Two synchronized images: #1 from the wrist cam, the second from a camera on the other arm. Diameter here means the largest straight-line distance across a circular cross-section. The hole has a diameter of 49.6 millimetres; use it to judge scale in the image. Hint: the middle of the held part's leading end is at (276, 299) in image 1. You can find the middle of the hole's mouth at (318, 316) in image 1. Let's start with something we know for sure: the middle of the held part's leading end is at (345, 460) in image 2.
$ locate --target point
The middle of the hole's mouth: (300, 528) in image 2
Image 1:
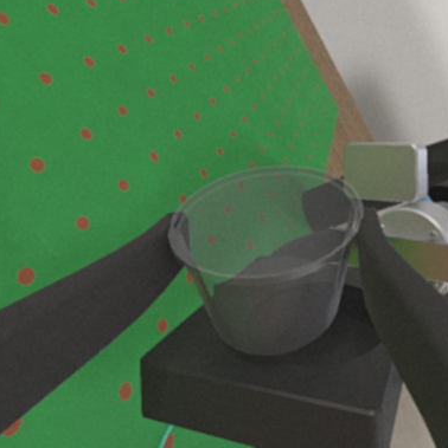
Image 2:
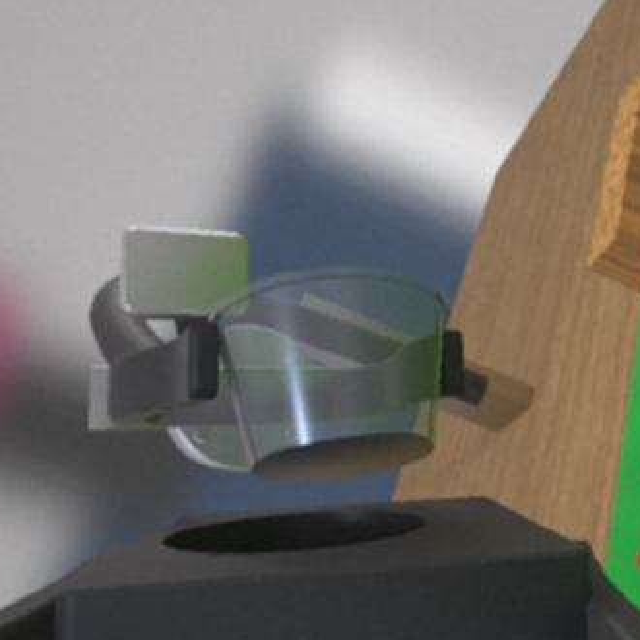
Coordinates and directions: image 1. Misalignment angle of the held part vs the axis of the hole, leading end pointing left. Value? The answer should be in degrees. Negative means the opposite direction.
-2

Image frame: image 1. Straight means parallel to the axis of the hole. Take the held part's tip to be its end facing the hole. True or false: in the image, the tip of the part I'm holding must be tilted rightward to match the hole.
False

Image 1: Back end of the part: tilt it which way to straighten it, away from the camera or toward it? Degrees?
Away from the camera, 16°

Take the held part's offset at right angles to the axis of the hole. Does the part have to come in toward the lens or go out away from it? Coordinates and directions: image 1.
out

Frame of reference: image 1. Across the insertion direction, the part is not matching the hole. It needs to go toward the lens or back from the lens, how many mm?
Back from the lens, 9.0 mm.
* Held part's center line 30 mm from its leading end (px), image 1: (269, 218)
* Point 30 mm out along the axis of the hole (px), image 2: (299, 374)
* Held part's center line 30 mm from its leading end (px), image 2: (334, 334)
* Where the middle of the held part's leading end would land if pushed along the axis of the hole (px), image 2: (346, 515)
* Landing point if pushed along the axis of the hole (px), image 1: (277, 335)
